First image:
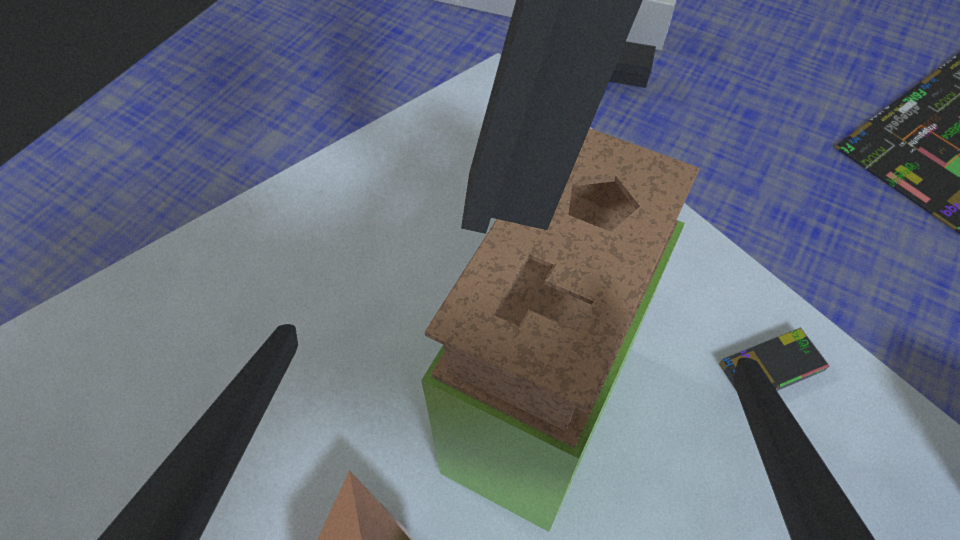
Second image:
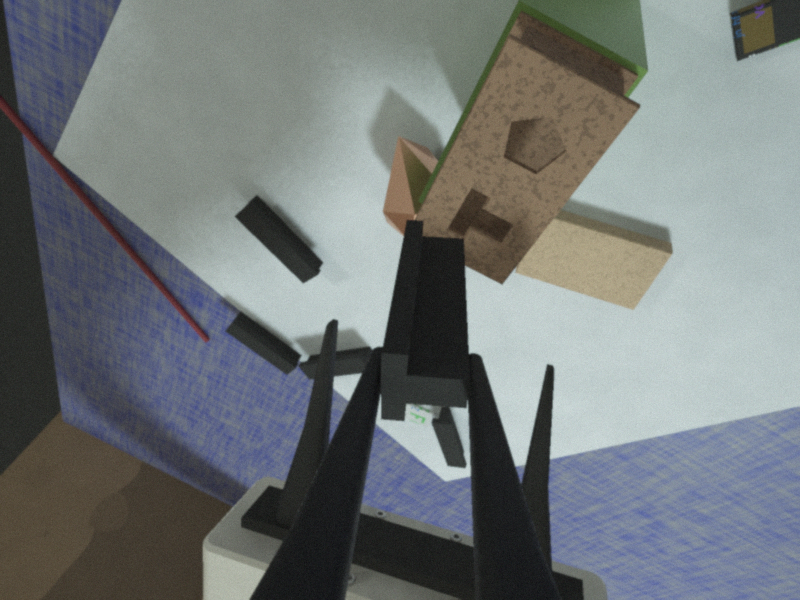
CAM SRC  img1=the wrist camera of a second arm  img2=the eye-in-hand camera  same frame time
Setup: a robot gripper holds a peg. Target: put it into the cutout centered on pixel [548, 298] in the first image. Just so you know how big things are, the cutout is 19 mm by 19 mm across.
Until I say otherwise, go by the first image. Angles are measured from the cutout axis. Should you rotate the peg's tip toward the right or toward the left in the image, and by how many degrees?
Toward the right, 12°
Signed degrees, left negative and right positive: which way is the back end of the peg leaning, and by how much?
+12°
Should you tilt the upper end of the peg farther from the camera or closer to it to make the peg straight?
closer
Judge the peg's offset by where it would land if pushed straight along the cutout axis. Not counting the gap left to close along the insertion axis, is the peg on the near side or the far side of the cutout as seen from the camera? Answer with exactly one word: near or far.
far
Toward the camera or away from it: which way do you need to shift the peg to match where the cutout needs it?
Toward
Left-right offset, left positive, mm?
11.2 mm
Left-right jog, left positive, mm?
-11.2 mm
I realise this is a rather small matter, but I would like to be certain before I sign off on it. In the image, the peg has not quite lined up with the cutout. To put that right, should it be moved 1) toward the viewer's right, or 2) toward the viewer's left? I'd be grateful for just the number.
1
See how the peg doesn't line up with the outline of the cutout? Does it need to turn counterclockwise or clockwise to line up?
clockwise
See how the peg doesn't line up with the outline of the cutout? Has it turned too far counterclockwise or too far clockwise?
counterclockwise
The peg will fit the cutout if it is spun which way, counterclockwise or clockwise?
clockwise
